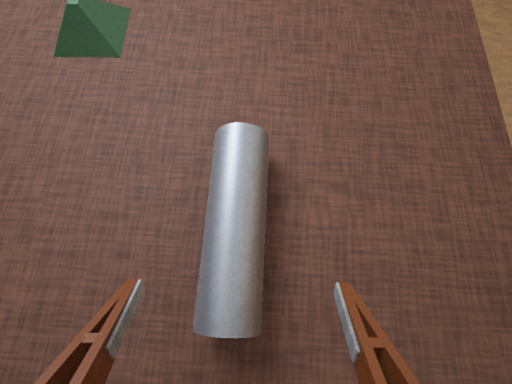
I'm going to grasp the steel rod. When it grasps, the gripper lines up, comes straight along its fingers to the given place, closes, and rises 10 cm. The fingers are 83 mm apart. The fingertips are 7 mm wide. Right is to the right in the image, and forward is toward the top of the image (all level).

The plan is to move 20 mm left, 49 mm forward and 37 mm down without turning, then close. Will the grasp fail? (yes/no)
no

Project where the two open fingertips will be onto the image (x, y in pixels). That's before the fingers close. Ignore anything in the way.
[144, 201] and [277, 203]

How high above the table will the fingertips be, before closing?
14 mm
